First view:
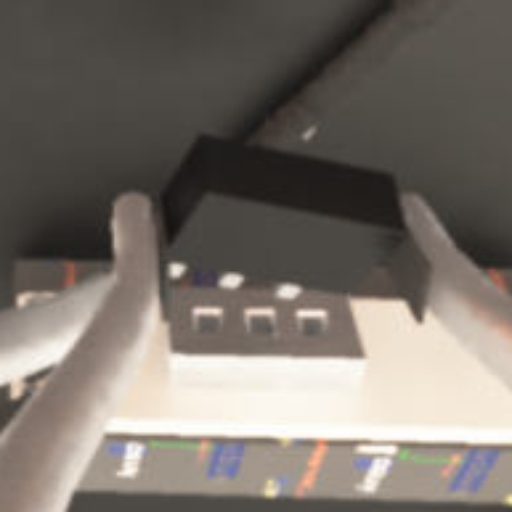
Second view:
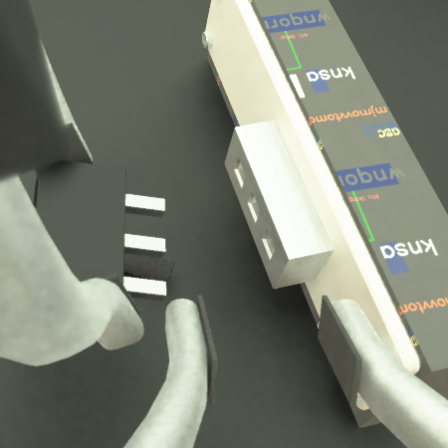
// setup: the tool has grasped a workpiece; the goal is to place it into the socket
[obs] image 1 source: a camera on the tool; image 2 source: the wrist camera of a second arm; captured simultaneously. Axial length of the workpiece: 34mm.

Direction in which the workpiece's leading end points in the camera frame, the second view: [0.99, 0.13, 0.10]
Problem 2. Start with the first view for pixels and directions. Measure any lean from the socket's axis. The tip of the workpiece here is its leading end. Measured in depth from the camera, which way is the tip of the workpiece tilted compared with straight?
Away from the camera
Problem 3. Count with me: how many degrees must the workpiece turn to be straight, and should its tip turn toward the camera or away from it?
5 degrees, toward the camera.
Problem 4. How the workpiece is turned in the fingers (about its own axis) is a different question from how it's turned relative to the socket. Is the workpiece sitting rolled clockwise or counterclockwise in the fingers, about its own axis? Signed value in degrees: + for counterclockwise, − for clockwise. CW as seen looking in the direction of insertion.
-2
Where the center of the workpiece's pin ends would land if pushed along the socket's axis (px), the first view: (209,374)
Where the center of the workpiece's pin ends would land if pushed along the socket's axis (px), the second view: (281,224)
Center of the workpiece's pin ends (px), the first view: (225,278)
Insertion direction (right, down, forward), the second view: [0.98, -0.19, 0.10]
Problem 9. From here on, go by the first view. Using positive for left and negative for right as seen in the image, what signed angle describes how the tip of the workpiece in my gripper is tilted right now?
18°
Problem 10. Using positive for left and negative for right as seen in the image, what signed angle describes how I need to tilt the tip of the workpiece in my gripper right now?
-18°
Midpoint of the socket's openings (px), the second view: (253,207)
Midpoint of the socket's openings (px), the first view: (261,321)
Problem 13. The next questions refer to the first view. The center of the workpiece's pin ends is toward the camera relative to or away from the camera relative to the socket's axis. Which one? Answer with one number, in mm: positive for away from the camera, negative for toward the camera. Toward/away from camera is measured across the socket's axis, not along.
-17.4
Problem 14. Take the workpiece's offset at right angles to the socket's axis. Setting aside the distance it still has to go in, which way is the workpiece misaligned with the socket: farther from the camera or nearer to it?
Nearer
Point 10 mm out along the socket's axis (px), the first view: (267,293)
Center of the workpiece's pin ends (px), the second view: (163,248)
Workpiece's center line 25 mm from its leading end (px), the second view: (67,236)
